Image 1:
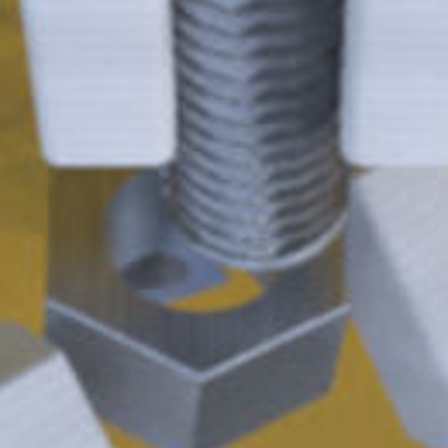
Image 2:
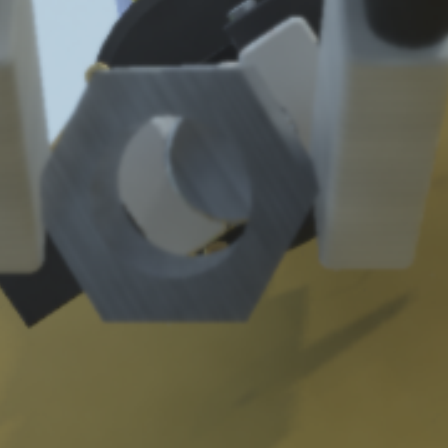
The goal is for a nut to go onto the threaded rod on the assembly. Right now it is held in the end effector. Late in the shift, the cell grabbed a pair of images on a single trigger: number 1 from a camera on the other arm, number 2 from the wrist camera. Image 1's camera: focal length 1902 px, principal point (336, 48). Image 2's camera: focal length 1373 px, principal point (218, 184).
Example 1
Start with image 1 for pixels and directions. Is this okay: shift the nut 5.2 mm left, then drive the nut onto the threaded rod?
No. That move goes the wrong way. Tilt the nut's back end 6 degrees right and 3 degrees to the far side, pivoting on its leading end. Move the nut 5.2 mm right. Then push it straight on.
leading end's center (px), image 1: (197, 232)
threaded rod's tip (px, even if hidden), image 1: (258, 197)
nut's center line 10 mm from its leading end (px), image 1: (188, 299)
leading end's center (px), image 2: (191, 182)
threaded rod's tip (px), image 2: (232, 156)
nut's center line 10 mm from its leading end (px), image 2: (176, 193)
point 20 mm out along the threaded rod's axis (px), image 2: (231, 173)
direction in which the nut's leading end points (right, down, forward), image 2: [0.13, -0.11, 0.98]
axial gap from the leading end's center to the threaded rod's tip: 4.6 mm
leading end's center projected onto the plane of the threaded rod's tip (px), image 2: (192, 178)
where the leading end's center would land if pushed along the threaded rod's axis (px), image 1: (196, 202)
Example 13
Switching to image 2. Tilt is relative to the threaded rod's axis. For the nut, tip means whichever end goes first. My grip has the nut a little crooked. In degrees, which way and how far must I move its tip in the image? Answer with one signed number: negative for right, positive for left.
7°
